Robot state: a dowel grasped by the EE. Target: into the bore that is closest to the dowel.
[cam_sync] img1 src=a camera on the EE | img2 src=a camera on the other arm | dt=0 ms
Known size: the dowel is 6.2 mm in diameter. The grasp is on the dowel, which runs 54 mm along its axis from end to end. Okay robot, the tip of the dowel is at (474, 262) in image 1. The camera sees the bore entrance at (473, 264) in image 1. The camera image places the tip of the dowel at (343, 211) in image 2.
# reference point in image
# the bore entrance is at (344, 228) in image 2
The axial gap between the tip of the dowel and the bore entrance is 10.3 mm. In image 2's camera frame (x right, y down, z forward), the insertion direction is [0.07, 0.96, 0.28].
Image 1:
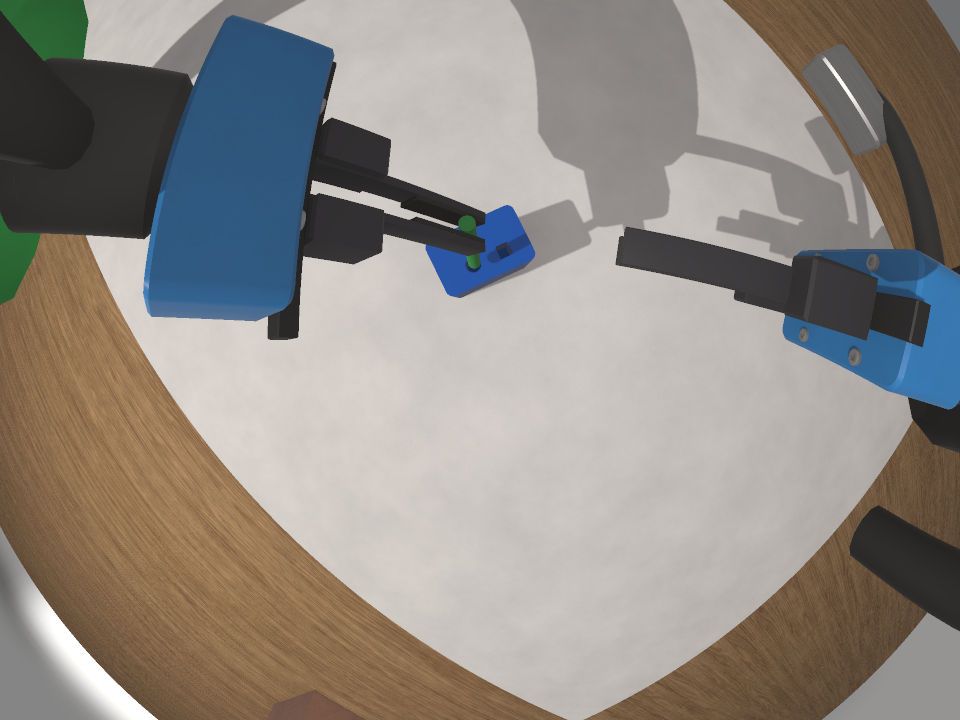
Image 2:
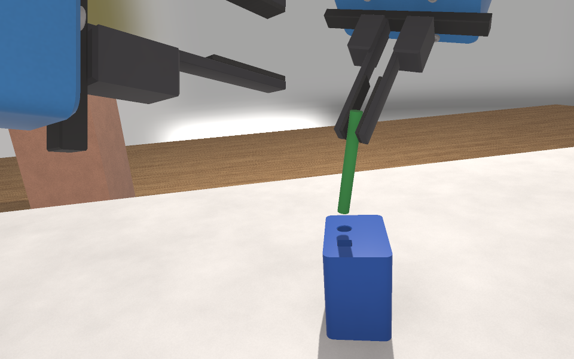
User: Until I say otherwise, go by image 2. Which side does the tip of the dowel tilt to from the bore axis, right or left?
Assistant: Left
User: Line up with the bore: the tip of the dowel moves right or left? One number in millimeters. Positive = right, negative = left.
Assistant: 0.3
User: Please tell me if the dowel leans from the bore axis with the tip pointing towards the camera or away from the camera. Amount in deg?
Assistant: Away, 3°
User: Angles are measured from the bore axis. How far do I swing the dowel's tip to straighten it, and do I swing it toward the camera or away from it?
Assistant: 3°, toward the camera
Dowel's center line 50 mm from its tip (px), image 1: (467, 227)
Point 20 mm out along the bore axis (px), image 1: (471, 260)
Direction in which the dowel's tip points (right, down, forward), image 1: [0.02, 0.00, 1.00]
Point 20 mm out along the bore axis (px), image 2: (343, 194)
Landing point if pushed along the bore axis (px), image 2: (343, 229)
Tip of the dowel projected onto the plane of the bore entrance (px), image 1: (475, 264)
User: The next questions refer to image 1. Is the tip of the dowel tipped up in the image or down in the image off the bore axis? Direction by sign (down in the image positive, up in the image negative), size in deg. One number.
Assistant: 9
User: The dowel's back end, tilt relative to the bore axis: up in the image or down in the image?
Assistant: Up
